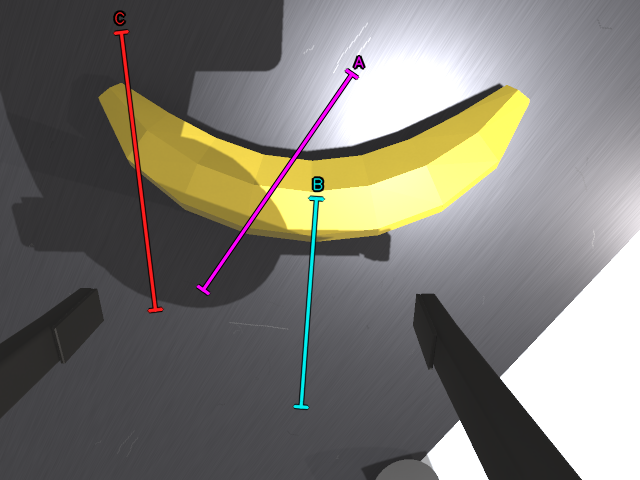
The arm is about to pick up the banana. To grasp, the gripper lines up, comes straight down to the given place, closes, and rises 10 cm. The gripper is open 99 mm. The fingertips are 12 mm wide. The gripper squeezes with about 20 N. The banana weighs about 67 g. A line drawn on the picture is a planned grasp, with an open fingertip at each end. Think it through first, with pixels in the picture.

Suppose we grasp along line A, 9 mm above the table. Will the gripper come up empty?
Open fingertips: [203, 289] and [351, 74]
Way in: clear.
The fingers overlap it by 17 mm from their tips.
Width at the pads: 37 mm
Once gripped, the pads press on it about 10° from head-on.
Weight: about 67 g
Center of mass: [312, 178], 19 mm horizontally from the middle of where it's gripped
The pads can hold that.
Answer: No.
